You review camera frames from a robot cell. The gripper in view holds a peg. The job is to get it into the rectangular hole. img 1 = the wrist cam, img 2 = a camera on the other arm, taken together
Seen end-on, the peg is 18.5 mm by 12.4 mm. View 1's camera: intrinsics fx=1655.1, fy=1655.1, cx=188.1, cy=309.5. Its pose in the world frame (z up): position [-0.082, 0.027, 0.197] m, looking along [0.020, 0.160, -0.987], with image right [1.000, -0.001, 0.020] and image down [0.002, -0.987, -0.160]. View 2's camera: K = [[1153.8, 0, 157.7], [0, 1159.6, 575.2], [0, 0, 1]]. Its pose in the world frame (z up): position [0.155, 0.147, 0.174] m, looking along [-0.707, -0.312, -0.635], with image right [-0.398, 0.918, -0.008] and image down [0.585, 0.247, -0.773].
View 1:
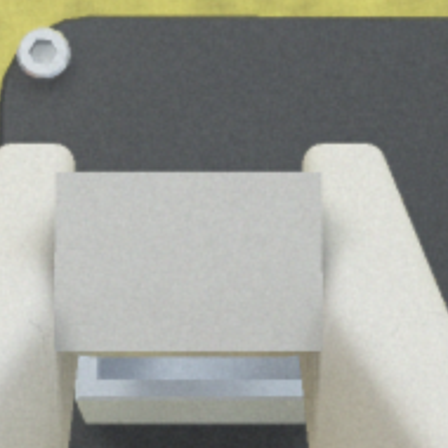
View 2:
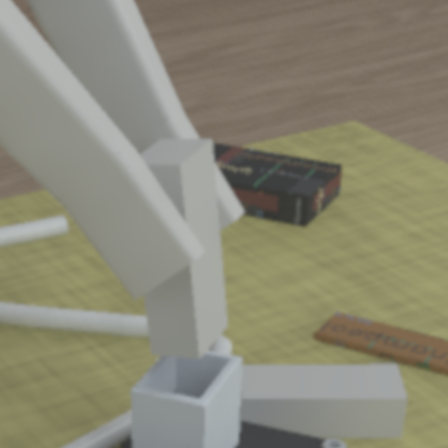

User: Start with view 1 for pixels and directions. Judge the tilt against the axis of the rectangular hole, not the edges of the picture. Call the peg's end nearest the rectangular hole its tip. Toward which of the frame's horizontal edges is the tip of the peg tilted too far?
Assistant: Toward the top edge

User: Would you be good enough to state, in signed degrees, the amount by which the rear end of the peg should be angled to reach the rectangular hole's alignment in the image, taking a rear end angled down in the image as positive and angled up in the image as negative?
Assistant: -7°

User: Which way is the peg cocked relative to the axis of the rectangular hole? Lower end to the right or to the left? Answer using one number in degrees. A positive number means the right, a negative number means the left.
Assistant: 1
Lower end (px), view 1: [188, 292]
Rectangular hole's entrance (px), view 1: [201, 305]
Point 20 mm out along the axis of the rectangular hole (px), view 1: [208, 268]
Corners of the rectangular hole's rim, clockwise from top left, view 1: [97, 231], [305, 232], [307, 379], [96, 379]
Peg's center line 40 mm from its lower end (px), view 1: [188, 265]
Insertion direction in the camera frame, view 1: [-0.02, 0.16, 0.99]
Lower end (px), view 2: [190, 340]
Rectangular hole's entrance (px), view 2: [187, 372]
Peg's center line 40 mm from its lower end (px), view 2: [172, 172]
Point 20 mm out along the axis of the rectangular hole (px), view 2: [188, 296]
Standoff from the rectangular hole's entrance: 8.0 mm
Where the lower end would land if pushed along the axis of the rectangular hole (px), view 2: [189, 369]
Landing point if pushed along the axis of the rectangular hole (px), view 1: [187, 305]
